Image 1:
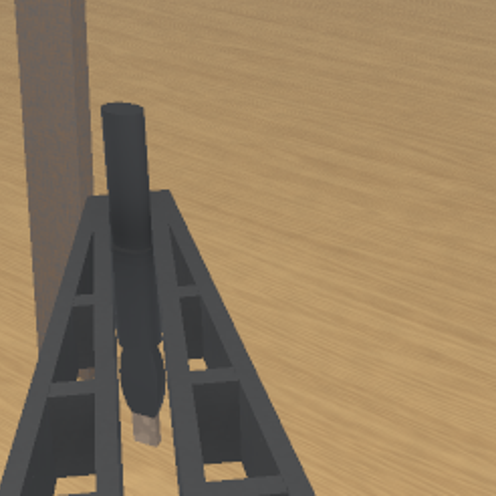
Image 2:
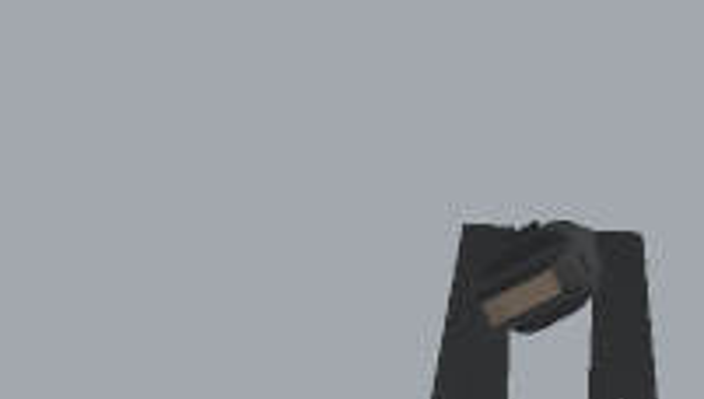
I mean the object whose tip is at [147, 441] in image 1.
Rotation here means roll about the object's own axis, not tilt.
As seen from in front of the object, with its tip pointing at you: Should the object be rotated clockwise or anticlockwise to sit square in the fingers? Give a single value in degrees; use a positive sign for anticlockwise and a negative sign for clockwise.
-29
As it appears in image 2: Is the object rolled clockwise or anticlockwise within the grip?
Anticlockwise
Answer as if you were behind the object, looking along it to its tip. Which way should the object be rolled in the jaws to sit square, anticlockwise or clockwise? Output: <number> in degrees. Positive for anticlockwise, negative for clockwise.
29
